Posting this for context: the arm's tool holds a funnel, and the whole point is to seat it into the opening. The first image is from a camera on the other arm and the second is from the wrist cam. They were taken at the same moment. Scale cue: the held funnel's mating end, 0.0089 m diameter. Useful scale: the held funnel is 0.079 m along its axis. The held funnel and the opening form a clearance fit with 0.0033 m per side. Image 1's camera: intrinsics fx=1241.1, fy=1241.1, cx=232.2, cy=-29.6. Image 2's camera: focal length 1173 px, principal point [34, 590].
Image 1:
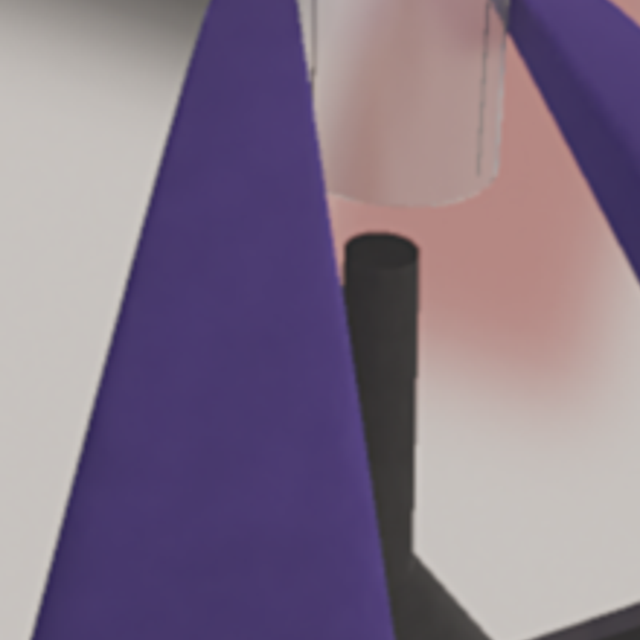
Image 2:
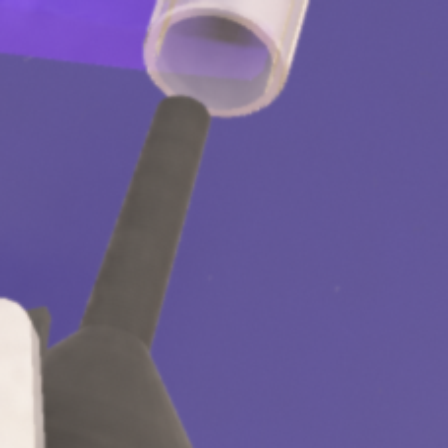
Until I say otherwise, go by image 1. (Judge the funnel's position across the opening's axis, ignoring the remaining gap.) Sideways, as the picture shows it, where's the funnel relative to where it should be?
Too far left
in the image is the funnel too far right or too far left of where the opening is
too far left
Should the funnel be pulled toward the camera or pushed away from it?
pushed
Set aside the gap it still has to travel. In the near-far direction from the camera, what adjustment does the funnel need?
Move it farther from the camera.
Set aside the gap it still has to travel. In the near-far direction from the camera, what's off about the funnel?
It's too near the camera.
